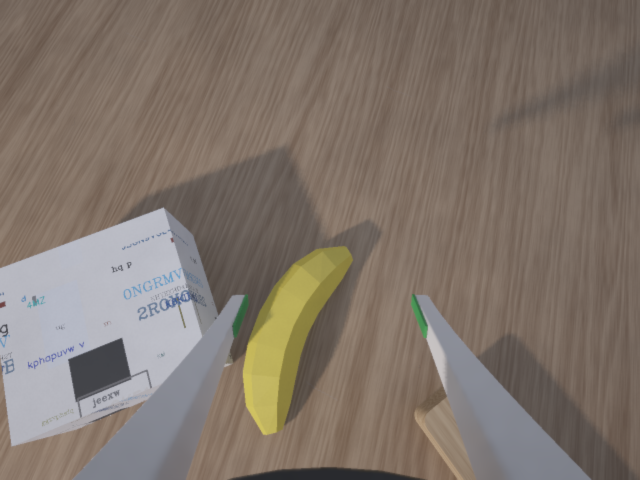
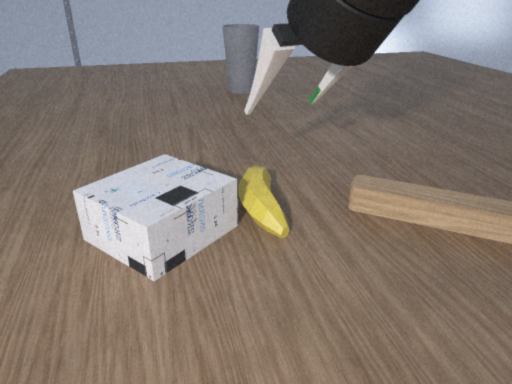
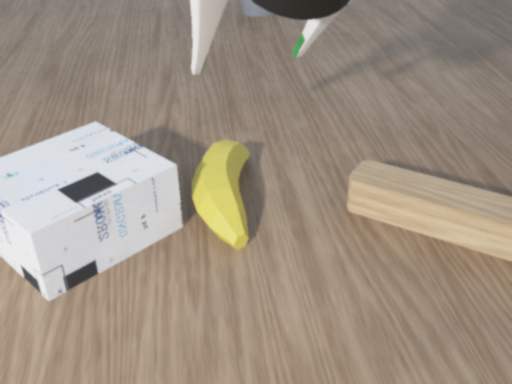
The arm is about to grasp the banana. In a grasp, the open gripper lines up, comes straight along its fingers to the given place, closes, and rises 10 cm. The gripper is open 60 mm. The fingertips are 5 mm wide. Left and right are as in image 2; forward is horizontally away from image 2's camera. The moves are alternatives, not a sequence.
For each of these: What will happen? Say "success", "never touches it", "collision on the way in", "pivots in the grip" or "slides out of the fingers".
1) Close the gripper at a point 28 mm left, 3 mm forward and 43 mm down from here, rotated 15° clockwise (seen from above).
never touches it
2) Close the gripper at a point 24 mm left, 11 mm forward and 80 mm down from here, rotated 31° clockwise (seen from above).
success
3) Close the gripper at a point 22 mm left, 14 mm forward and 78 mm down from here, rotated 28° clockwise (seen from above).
success
